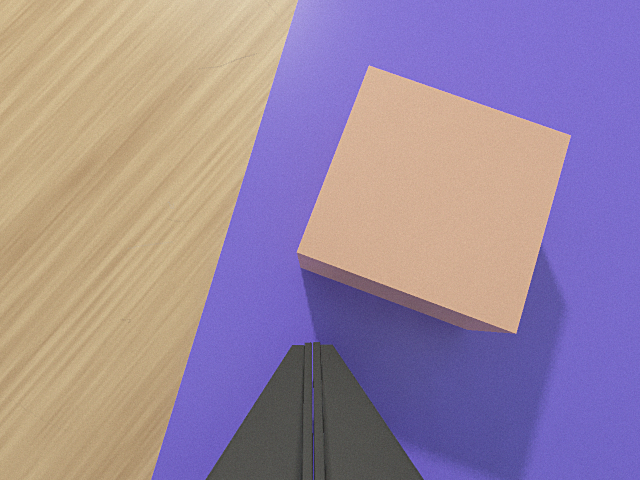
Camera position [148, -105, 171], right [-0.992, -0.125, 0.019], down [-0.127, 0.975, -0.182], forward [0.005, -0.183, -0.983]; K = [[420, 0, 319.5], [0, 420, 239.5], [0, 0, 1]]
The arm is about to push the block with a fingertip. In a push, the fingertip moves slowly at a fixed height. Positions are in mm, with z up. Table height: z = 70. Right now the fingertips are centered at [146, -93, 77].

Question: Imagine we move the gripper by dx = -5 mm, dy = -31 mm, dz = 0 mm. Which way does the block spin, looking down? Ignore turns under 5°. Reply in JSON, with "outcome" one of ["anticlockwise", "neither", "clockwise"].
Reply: {"outcome": "clockwise"}

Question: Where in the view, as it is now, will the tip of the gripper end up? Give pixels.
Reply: [350, 235]

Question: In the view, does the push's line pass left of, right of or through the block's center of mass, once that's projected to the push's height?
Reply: Left of it
